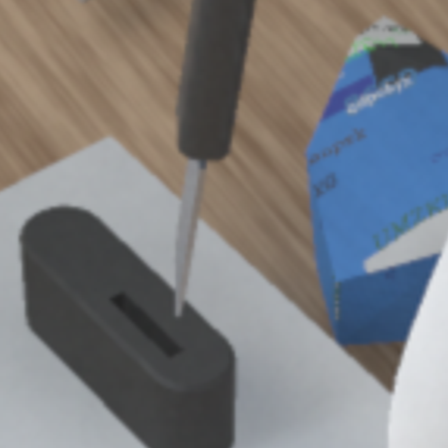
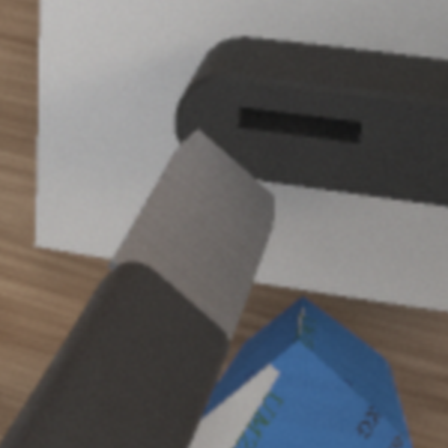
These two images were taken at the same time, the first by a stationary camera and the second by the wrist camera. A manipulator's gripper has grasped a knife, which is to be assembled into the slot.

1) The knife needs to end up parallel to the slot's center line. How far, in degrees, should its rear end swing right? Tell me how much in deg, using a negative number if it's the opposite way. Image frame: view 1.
-7

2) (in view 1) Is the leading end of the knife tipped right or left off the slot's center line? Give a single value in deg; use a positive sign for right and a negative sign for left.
-7

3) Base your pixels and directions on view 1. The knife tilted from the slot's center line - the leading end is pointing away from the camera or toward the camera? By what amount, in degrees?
1 deg toward

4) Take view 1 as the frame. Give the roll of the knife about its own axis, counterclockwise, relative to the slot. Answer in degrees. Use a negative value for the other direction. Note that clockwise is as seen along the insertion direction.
-36

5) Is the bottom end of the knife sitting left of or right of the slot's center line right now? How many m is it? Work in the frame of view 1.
0.0068 m right

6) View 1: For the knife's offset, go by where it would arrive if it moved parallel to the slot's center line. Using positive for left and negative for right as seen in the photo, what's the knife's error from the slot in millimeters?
-6.8 mm

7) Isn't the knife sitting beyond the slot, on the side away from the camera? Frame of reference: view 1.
No

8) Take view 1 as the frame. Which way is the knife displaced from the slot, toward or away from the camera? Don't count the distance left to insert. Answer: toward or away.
toward

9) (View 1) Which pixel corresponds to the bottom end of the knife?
(177, 287)

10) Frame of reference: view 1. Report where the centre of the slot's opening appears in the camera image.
(146, 324)

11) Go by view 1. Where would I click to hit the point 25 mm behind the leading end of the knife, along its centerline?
(191, 199)

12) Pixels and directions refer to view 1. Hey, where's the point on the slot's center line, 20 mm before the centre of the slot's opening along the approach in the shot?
(144, 258)

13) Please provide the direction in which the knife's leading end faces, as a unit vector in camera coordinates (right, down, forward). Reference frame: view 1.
[-0.14, 0.64, 0.76]

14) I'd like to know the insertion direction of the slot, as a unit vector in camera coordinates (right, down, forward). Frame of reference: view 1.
[-0.01, 0.63, 0.78]

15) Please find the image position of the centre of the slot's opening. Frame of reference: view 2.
(299, 125)

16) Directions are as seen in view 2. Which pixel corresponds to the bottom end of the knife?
(235, 164)

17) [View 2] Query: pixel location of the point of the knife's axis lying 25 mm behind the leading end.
(198, 244)

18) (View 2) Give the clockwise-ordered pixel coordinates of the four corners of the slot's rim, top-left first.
(238, 106), (362, 122), (359, 143), (236, 127)

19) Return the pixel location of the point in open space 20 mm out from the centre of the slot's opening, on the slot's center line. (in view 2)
(289, 166)

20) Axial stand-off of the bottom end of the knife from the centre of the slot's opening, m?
0.0172 m

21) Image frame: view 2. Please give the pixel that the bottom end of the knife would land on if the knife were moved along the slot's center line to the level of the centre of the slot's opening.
(248, 129)

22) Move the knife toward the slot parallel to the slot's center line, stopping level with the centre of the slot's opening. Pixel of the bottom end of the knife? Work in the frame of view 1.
(177, 344)
